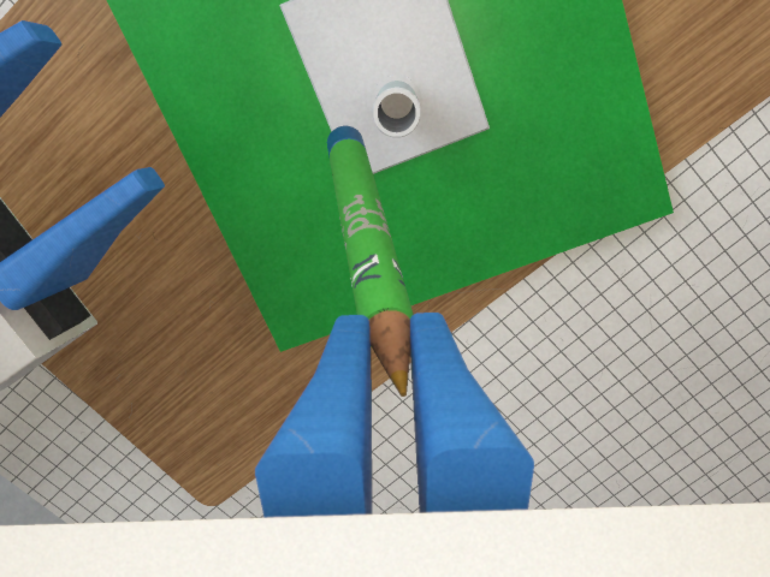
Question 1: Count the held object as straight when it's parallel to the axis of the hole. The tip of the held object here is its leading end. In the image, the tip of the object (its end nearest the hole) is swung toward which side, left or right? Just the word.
left

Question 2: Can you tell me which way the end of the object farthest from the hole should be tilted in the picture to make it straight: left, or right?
Left

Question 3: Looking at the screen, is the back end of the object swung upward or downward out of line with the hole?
downward

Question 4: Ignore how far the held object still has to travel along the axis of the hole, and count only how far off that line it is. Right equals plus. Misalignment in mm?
-16 mm

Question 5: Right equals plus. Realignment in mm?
16 mm

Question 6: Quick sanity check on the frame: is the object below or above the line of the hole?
Below

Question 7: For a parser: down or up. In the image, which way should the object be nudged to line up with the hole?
up

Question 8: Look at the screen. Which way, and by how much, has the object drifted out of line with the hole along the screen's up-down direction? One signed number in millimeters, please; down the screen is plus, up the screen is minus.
+9 mm
